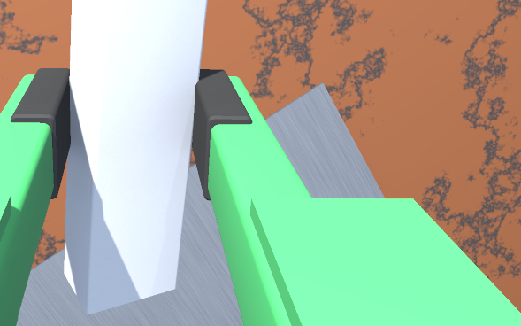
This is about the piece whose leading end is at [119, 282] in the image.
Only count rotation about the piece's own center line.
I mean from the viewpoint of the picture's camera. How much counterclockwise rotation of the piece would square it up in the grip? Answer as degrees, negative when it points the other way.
-27
